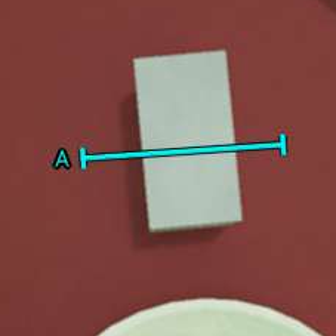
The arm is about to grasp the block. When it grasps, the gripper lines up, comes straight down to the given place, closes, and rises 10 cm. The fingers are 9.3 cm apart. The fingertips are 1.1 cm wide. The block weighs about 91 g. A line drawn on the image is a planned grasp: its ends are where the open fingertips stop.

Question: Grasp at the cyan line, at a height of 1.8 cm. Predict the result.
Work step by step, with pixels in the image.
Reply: Open fingertips: (83, 158) and (283, 144)
Way in: clear.
The fingers overlap it by 1.8 cm from their tips.
Width at the pads: 3.8 cm
Once gripped, the pads press on it head-on.
Weight: about 91 g
Center of mass: (184, 148), 0.1 cm horizontally from the middle of where it's gripped
The pads can hold that.
Answer: It's held firmly, and lifts cleanly.
